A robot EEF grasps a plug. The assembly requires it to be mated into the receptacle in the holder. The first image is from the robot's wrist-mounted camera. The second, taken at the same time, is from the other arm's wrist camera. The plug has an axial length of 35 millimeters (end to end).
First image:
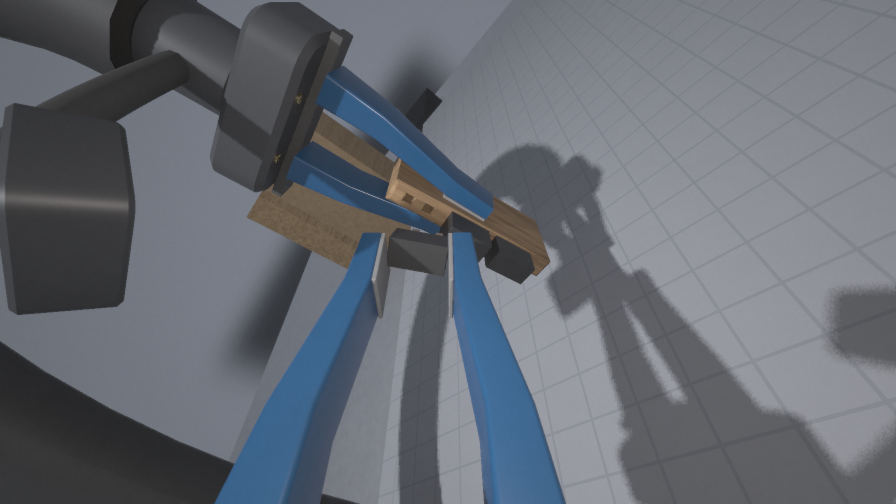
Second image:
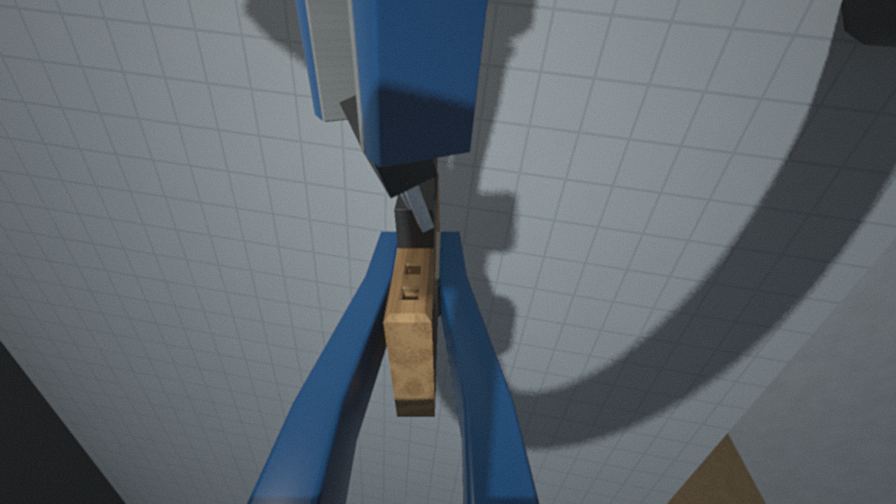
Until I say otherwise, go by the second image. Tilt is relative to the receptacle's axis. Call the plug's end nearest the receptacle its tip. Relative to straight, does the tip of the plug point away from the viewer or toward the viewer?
away
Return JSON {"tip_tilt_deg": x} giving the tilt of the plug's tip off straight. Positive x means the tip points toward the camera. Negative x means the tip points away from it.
{"tip_tilt_deg": -13}
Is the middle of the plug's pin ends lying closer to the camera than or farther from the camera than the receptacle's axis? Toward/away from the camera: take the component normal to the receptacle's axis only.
farther
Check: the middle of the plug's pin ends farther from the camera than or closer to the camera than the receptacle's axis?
farther
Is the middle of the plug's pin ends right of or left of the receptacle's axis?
right
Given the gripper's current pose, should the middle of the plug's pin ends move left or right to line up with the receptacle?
left
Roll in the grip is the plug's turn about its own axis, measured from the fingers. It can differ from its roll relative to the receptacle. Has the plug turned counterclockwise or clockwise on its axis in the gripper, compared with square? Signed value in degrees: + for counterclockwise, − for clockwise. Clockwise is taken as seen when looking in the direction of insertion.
-9
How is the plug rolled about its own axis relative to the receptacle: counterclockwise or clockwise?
counterclockwise
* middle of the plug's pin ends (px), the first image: (427, 234)
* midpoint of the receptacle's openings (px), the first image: (418, 204)
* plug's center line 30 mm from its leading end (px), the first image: (418, 253)
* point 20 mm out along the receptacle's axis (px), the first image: (415, 224)
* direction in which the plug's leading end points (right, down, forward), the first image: [0.08, -0.31, 0.95]
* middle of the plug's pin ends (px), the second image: (418, 215)
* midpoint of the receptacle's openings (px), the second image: (412, 280)
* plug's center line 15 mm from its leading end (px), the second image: (403, 176)
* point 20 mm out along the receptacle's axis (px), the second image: (408, 226)
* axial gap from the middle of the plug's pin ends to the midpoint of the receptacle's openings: 19 mm
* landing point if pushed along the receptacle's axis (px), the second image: (421, 264)
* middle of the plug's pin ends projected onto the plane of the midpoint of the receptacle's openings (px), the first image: (428, 214)
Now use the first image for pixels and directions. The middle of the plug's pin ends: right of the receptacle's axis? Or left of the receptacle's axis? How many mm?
right, 6 mm
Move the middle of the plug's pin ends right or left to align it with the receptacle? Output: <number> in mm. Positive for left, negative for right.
+6
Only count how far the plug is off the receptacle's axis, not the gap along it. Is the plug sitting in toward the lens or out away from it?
out
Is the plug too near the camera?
No
